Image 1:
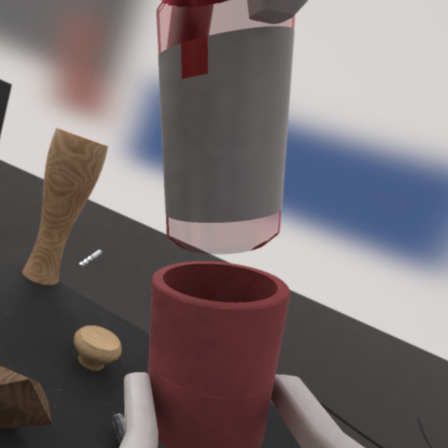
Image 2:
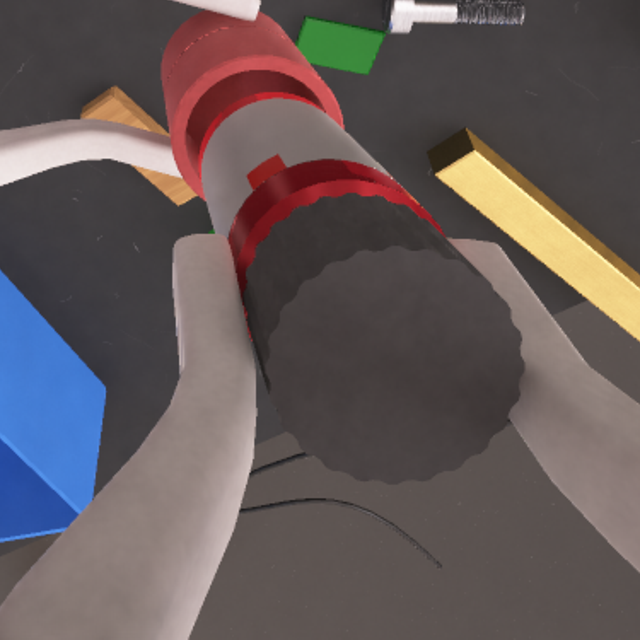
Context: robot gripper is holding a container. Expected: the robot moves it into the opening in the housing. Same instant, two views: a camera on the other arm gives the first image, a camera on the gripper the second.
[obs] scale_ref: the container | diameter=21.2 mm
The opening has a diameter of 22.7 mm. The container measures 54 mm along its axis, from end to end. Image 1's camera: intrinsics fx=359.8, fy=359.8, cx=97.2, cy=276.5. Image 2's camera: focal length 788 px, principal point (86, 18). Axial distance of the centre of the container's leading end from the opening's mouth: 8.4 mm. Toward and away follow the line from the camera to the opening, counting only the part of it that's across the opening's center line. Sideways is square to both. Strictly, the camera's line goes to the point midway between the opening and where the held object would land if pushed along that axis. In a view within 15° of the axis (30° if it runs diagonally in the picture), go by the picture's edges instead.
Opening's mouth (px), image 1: (217, 280)
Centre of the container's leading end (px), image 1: (220, 240)
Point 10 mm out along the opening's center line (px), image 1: (223, 233)
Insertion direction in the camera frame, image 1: [0.01, 0.94, 0.34]
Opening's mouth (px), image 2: (257, 138)
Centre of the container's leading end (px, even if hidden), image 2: (269, 159)
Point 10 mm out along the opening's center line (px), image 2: (268, 164)
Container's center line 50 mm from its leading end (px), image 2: (377, 339)
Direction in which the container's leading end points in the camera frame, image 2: [0.05, -0.13, 0.99]
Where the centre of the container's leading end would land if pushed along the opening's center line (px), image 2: (260, 137)
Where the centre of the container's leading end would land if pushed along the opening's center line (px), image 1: (216, 279)

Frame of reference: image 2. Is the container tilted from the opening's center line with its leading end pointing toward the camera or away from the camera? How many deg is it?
Away, 6 deg

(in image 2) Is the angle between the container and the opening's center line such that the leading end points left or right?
Left

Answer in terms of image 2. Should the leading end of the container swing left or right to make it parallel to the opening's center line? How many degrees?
Right, 2 deg

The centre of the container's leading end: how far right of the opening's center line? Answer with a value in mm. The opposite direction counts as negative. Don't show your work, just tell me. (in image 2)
+0.4
